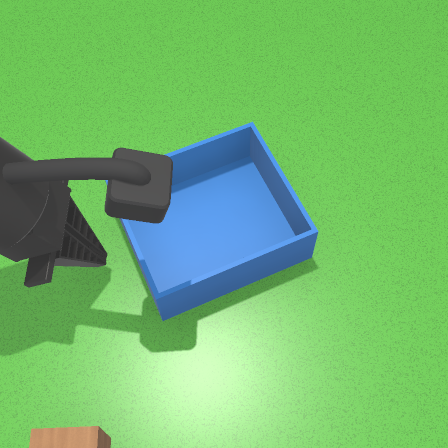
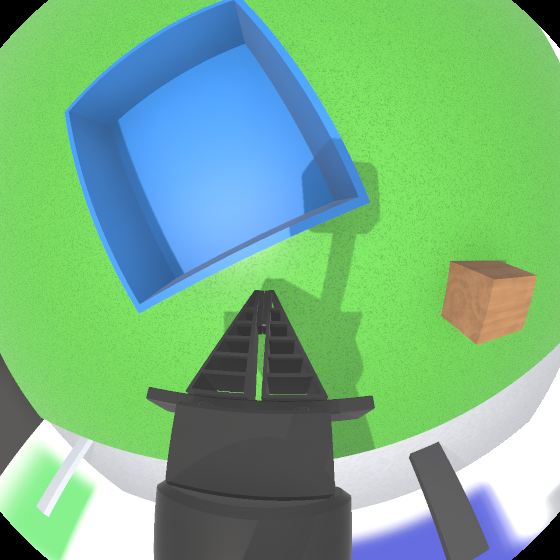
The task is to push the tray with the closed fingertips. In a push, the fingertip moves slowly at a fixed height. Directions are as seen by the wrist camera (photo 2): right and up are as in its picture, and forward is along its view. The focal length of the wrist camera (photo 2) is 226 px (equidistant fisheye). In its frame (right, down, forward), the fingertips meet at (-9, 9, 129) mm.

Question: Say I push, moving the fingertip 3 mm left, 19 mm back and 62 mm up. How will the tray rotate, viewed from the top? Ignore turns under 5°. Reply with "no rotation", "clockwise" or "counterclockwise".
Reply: counterclockwise
